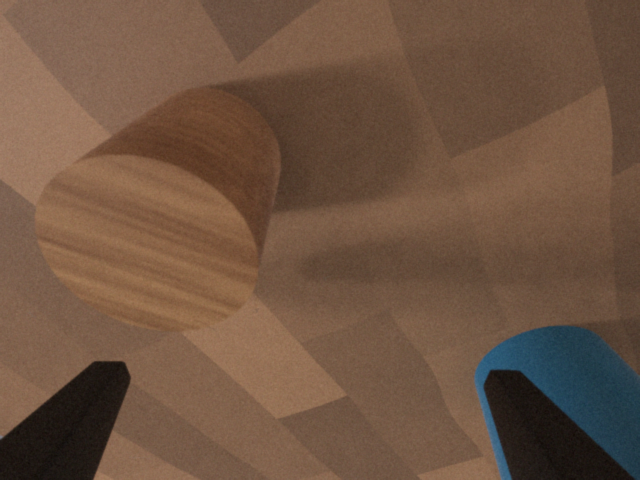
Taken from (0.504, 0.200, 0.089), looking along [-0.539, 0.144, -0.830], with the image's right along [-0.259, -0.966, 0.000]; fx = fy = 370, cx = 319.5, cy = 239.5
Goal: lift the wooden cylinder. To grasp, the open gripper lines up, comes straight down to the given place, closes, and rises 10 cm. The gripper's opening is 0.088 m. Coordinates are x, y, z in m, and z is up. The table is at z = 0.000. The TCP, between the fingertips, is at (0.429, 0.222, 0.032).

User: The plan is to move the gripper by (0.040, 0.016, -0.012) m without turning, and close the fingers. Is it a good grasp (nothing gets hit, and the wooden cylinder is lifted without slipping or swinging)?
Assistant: Yes.

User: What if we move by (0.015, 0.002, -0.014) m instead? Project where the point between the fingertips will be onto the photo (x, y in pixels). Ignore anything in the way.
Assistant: (284, 290)

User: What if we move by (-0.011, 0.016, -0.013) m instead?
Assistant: (269, 368)

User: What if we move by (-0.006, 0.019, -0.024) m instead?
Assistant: (258, 330)

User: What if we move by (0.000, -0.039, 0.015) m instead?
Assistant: (496, 408)
